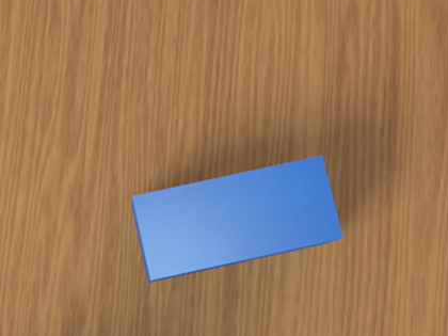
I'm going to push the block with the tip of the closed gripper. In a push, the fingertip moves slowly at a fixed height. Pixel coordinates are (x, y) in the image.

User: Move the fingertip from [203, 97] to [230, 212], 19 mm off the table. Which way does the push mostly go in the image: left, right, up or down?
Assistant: down

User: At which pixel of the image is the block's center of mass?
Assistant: [231, 221]

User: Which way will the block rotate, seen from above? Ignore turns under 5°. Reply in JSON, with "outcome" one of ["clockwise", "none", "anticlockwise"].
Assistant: {"outcome": "none"}
